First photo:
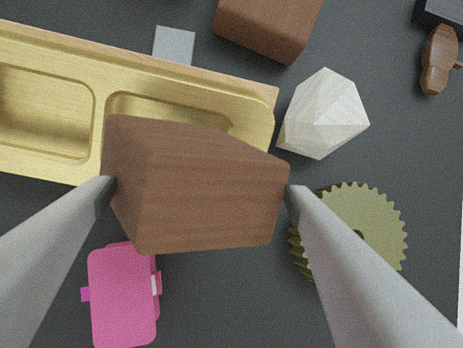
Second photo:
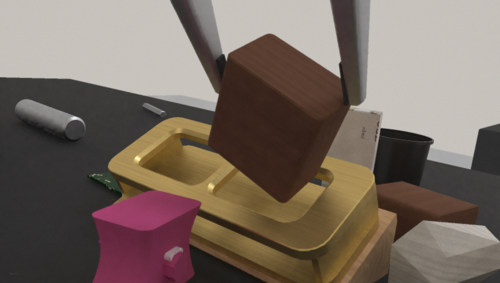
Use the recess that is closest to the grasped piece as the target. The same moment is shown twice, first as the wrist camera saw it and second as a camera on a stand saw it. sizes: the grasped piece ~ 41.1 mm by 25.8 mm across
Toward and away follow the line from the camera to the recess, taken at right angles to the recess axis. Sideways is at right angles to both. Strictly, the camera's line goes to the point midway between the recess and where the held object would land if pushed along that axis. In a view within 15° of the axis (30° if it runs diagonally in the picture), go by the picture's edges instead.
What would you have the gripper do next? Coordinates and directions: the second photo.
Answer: Swing the grasped piece's back end 23 degrees left and 16 degrees farther from the camera, pivoting on its leading end. Then push it straight in.

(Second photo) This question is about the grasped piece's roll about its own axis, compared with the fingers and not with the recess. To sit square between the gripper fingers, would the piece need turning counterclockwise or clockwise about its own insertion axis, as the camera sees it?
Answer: Counterclockwise

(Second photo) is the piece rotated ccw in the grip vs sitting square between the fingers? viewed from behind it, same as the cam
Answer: no
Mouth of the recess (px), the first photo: [166, 144]
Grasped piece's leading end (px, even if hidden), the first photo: [161, 155]
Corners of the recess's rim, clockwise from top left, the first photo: [111, 92], [231, 120], [214, 190], [102, 167]
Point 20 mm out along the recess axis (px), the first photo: [157, 162]
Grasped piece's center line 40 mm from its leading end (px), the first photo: [212, 198]
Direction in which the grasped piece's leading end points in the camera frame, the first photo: [-0.50, -0.33, 0.80]
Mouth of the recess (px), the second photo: [268, 182]
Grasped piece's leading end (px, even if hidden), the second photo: [262, 158]
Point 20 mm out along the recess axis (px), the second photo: [258, 144]
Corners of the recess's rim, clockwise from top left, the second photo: [206, 189], [249, 149], [334, 174], [292, 222]
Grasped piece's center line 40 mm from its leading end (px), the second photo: [289, 83]
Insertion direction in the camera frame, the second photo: [0.22, 0.81, 0.55]
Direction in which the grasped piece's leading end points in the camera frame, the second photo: [-0.22, 0.68, 0.70]
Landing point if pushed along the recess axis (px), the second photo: [268, 182]
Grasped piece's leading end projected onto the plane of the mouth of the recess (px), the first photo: [166, 144]
